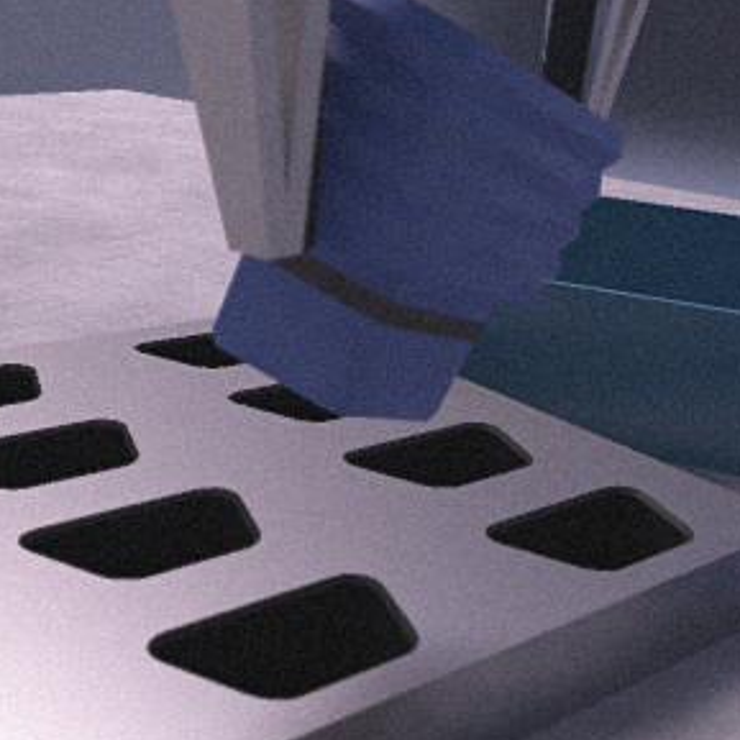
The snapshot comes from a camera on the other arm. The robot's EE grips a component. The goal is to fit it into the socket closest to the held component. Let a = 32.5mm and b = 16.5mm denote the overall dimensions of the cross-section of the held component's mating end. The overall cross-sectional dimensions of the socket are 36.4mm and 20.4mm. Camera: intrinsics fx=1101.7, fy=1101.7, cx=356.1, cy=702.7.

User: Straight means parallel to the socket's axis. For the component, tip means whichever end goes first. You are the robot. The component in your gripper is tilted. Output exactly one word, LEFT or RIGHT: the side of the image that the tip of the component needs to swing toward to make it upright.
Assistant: RIGHT
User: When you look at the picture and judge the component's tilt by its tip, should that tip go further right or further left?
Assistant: The tip should go further right.
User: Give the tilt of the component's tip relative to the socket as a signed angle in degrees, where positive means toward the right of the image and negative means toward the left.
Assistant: -21.3°
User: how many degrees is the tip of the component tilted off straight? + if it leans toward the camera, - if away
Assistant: +2.8°
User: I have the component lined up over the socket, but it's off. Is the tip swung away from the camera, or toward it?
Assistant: Toward the camera.
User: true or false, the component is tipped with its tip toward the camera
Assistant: true
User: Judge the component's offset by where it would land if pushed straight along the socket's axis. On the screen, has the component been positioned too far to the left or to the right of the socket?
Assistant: It has been positioned too far to the right.
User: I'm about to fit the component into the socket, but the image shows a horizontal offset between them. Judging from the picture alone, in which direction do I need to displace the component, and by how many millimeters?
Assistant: Left, 3 mm.
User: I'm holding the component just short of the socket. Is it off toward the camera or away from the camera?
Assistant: It's off away from the camera.
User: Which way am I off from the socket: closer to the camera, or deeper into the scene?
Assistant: Deeper into the scene.
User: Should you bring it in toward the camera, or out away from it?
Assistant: In toward the camera
